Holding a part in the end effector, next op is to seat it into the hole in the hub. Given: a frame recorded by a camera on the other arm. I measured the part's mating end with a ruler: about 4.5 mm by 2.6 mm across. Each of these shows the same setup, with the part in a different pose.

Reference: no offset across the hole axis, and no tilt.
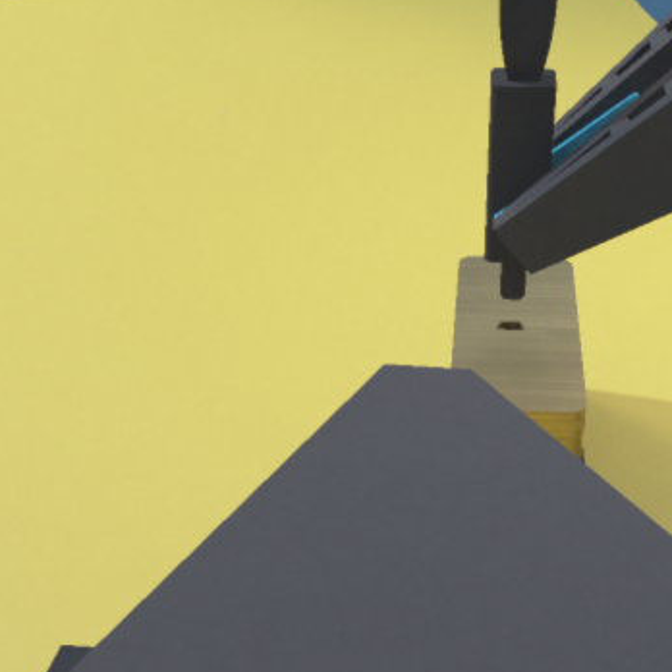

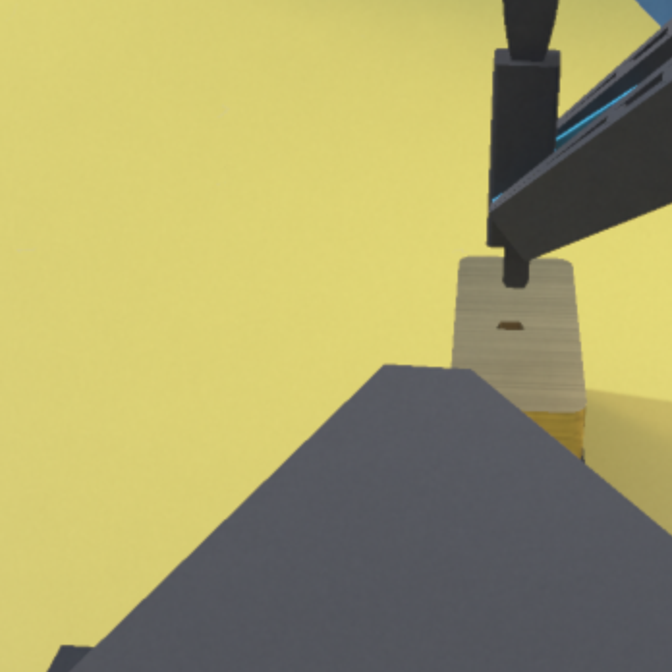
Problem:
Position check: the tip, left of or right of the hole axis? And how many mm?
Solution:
0 mm
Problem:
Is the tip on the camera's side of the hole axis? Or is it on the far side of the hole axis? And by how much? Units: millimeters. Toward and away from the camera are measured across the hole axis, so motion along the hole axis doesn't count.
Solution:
Camera's side, 4 mm

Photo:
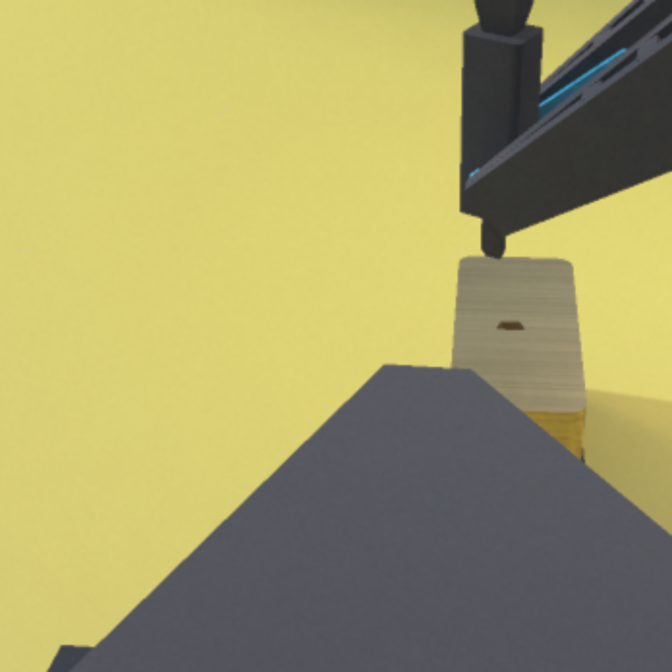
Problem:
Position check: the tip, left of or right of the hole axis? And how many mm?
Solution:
Left, 3 mm

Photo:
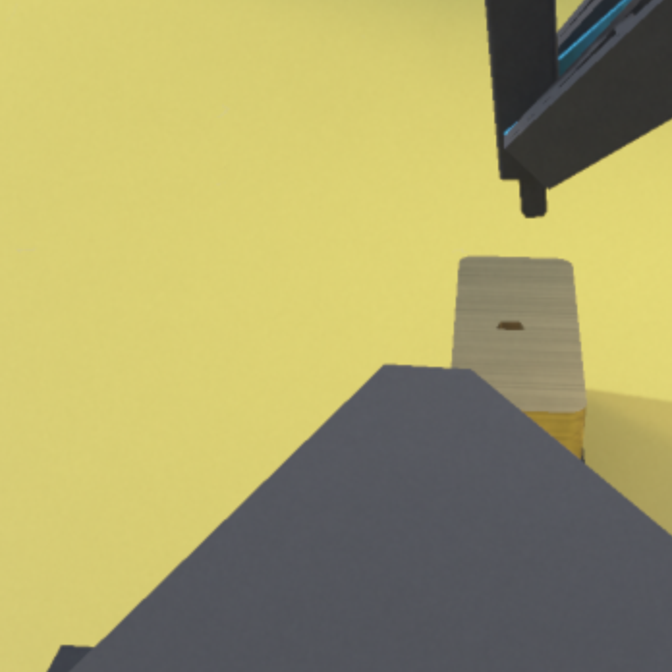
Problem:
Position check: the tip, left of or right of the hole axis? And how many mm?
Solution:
Right, 3 mm
